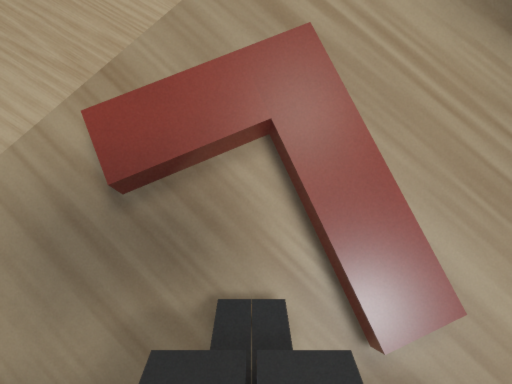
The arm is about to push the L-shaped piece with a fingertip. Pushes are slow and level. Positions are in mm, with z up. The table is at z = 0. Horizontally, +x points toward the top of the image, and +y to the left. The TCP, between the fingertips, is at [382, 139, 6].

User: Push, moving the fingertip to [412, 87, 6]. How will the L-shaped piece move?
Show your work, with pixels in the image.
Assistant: The push goes from [251, 321] to [423, 217].
In the image, it goes mostly right.
The center of mass is at [283, 158].
The push's line passes below the center of mass.
Pushing right, below the center of mass, turns it counterclockwise.
Answer: It slides, and turns counterclockwise by about 35° (seen from above).

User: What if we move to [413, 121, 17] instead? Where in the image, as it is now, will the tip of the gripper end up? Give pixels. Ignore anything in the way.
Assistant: [315, 203]

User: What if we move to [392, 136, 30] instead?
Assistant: [264, 284]
